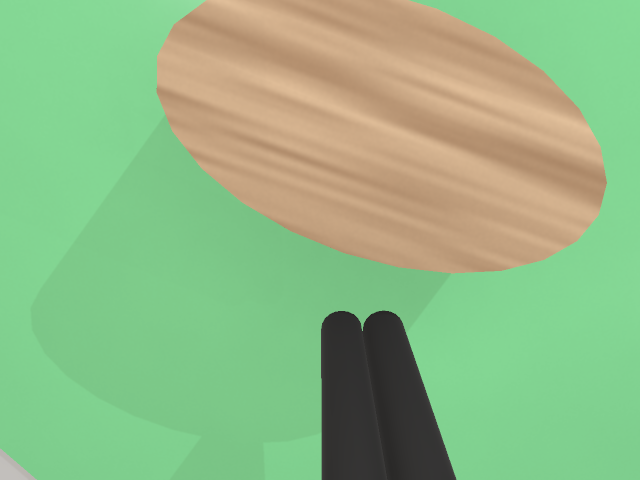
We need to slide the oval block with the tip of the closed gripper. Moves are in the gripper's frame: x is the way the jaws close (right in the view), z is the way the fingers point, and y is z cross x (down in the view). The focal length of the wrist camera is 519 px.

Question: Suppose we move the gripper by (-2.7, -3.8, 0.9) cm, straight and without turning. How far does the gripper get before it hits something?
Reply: About 2.1 cm

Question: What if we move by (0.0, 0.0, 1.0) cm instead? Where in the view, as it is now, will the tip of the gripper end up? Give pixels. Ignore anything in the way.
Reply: (358, 339)

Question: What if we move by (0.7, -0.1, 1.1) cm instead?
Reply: (390, 335)
